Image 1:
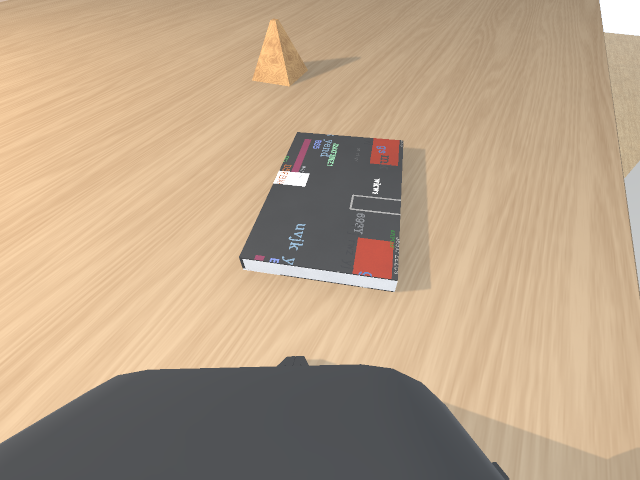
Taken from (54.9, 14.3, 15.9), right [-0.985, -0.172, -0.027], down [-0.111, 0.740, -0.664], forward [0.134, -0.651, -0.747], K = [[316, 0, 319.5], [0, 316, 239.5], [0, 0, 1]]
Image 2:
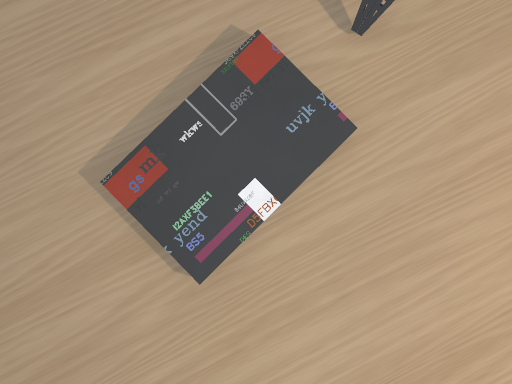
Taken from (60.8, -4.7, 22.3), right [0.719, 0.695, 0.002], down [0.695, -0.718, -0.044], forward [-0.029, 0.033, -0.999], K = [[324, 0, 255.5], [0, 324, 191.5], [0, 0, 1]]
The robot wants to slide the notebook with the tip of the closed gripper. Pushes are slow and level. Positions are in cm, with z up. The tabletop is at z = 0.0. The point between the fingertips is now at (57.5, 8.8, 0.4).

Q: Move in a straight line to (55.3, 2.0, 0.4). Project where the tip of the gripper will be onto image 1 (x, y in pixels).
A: (354, 258)

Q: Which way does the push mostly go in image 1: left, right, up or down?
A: up

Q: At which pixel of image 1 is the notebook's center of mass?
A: (335, 195)

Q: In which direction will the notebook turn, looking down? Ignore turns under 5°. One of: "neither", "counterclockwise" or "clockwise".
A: counterclockwise
